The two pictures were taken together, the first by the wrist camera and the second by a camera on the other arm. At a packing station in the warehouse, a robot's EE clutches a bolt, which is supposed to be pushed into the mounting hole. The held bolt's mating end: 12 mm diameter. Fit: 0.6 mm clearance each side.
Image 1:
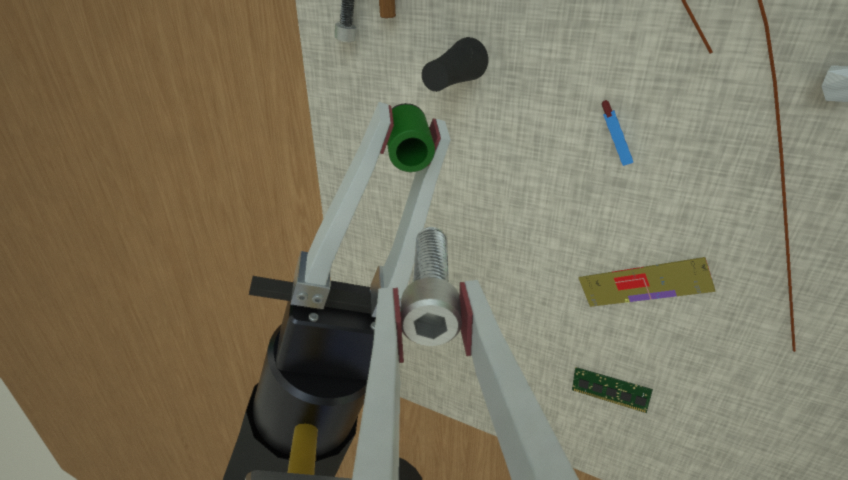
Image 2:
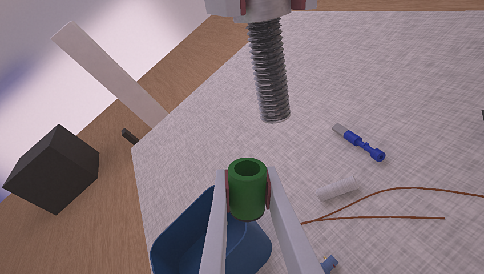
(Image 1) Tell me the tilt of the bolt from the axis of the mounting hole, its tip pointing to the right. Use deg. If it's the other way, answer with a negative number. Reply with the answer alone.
7
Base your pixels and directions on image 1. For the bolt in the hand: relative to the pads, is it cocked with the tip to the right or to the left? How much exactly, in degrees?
Right, 7°
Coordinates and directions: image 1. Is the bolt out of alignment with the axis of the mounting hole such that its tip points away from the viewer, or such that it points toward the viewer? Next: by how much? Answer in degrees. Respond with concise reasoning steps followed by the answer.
Tip at (431, 239)
30 mm back along its center line: (430, 289)
If it were straight, that would be at (444, 295)
The difference has a component of 7.8 px toward the viewer
At about 2.17 px/mm, that's 7.8 / 2.17 = 3.6 mm
Its tail end leans asin(3.6 / 30) = 7° that way, so its tip points away from the viewer
Answer: Away, 7°
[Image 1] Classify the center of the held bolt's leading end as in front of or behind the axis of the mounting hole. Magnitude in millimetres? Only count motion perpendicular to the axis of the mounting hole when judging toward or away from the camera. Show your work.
Image 1: tip at (431, 239), mounting hole at (411, 152)
Image 2: tip at (275, 117), mounting hole at (247, 168)
Let g be the gap along the axis, d the offset away from image 1's camera, and s the offset to the right in image 1
s ≈ 0.0 mm
In image 1 it looks 33.2 mm out along the axis: 0.48 g + 0.88 d = 33.2
In image 2 it looks 19.5 mm out along the axis: 0.8 g - 0.49 d + 0.35 s = 19.5
Solving: g = 35.6 mm, d = 18.3 mm
Answer: Behind, 18.3 mm
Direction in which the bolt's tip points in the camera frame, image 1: [0.01, -0.54, 0.84]
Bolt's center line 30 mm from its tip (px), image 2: (264, 36)
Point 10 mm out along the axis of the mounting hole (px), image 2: (247, 151)
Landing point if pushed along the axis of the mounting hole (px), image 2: (271, 188)
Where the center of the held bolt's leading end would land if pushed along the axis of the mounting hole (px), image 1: (420, 189)
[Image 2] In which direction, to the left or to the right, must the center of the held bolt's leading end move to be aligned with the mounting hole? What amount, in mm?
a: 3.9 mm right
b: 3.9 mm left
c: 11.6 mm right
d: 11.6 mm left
d
